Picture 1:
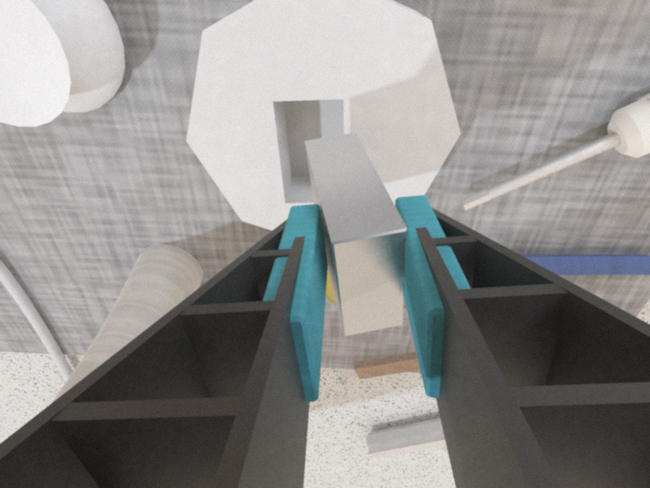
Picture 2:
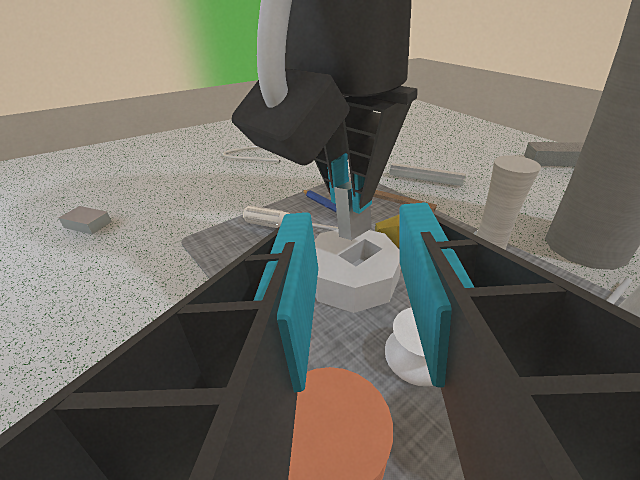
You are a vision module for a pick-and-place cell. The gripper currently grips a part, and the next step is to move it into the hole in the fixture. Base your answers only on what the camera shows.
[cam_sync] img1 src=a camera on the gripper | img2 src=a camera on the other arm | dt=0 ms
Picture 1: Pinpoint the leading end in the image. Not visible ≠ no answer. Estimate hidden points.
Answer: [334, 181]
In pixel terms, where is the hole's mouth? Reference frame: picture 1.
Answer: [311, 155]
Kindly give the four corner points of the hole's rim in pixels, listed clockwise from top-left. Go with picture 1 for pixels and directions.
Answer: [272, 101], [343, 99], [344, 202], [285, 203]
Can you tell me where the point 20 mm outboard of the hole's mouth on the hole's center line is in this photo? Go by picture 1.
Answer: [306, 186]
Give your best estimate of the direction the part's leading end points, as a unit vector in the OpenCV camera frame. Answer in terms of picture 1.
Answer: [-0.15, -0.63, 0.76]
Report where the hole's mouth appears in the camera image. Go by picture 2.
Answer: [360, 252]
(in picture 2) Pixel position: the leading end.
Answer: [355, 232]
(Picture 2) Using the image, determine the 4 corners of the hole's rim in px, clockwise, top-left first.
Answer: [338, 255], [364, 238], [382, 248], [355, 266]
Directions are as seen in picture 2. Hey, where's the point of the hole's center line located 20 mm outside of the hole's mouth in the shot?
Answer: [361, 232]
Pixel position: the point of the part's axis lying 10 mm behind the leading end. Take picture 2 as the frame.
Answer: [354, 221]
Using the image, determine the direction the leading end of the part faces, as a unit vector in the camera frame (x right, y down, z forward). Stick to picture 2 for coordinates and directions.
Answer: [0.11, 0.89, 0.45]
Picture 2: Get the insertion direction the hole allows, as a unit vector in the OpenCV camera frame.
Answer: [0.02, 0.80, 0.60]
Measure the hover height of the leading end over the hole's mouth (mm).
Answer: 16
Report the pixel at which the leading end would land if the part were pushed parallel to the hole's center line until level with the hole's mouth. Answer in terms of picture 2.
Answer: [354, 247]
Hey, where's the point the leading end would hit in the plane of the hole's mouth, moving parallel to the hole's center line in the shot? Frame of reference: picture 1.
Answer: [335, 158]
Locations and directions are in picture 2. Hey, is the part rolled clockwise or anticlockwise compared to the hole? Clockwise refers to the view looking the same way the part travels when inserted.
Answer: anticlockwise
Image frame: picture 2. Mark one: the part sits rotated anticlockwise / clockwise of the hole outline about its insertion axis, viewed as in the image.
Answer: anticlockwise
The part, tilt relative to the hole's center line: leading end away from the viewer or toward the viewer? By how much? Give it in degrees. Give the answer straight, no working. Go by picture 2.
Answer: 10 degrees toward
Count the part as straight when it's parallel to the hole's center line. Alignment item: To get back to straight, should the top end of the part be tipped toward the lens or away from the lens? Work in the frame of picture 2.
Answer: The top end should be tipped 10° toward the lens.
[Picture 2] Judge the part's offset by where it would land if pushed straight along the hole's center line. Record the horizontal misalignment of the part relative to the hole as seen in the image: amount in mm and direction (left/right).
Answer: 5 mm left
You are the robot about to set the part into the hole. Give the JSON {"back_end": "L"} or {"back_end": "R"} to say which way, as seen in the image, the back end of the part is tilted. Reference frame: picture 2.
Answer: {"back_end": "L"}
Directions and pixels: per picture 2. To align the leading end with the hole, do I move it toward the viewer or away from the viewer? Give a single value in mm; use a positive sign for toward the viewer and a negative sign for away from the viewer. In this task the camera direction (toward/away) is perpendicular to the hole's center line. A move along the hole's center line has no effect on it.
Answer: 6
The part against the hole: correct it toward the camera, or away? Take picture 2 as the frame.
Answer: toward the camera
